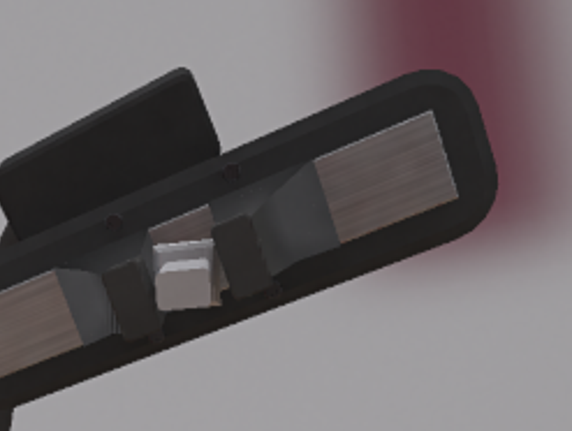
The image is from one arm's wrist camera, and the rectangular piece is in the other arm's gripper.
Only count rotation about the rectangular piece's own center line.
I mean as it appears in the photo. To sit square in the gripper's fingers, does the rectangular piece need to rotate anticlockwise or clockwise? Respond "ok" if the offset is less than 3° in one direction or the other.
anticlockwise

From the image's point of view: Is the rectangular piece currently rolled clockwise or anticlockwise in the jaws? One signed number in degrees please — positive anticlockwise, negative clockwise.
-16

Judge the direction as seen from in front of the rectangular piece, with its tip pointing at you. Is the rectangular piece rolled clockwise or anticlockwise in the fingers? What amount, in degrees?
clockwise, 16°
